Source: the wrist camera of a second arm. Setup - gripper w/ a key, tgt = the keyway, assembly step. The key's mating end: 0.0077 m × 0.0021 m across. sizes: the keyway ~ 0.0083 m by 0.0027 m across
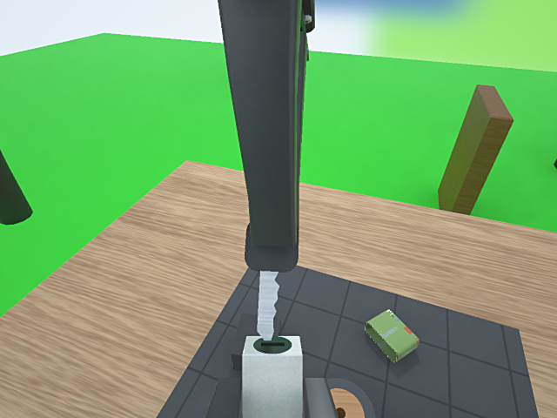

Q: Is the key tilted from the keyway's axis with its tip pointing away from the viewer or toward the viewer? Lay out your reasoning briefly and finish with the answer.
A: If it were straight, the key would be seen about 66° from end-on
It's seen about 84° from end-on
Its back end leans 84 - 66 = 18° away from the viewer, so its tip points toward the viewer
=> Toward
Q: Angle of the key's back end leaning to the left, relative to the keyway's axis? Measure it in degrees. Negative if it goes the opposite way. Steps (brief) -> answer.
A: Tip at x=267, y=340
30 mm back along its center line: x=271, y=254
If it were straight, that would be at x=267, y=255
The difference has a component of 4.1 px to the right
At about 2.75 px/mm, that's 4.1 / 2.75 = 1.5 mm
Its back end leans asin(1.5 / 30) = 3° that way, so its tip points to the left
=> -3
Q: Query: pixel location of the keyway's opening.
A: x=272, y=344
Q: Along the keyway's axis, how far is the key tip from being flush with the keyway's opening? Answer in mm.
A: 1.7 mm
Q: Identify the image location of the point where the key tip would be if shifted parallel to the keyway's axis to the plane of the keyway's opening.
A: x=267, y=344
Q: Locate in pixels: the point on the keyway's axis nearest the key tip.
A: x=272, y=339
